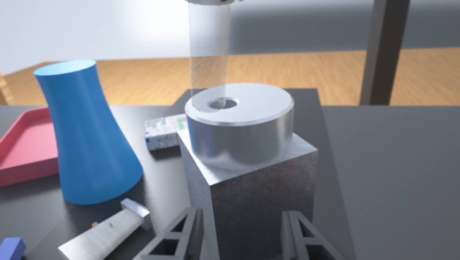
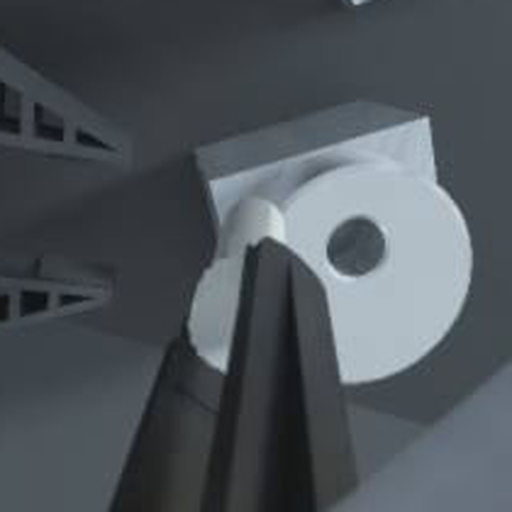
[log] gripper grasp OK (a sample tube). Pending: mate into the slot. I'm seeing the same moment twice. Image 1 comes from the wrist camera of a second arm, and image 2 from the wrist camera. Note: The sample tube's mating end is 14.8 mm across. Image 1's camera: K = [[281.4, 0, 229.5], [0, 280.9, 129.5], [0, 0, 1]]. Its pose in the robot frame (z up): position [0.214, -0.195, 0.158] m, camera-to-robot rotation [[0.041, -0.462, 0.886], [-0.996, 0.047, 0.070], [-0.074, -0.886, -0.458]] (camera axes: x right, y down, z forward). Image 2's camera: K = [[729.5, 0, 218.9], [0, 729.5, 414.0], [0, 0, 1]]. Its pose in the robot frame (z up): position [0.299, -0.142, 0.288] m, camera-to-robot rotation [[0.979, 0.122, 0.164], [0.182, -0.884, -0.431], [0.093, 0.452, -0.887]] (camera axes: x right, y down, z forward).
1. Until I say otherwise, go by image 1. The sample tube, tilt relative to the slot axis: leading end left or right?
left

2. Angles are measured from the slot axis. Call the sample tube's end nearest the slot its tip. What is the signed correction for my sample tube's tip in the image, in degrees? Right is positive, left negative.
6°

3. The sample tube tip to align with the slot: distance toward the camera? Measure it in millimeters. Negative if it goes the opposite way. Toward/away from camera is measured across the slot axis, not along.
-30.2

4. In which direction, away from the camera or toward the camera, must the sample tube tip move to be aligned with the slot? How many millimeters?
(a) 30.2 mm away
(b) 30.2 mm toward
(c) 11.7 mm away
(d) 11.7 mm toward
a

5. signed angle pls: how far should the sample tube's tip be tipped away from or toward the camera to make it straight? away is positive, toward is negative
-10°

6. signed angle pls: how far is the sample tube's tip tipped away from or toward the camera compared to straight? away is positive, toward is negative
+10°

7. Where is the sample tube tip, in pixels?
[208, 104]

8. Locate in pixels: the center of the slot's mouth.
[223, 102]

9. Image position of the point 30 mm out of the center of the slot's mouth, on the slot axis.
[218, 48]

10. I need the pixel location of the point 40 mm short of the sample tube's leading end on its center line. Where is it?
[208, 10]

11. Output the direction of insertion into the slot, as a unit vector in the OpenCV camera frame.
[0.07, 0.89, 0.46]

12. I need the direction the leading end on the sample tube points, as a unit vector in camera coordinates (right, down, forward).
[-0.05, 0.80, 0.59]

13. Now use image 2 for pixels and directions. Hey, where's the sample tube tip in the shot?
[253, 226]

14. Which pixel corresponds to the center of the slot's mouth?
[357, 249]

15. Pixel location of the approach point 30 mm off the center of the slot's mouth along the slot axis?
[391, 282]

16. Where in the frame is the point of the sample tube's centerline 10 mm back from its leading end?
[251, 240]

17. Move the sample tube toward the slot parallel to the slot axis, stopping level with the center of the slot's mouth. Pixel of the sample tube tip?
[247, 216]

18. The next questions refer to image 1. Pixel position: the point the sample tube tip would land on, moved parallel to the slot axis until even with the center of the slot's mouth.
[211, 128]
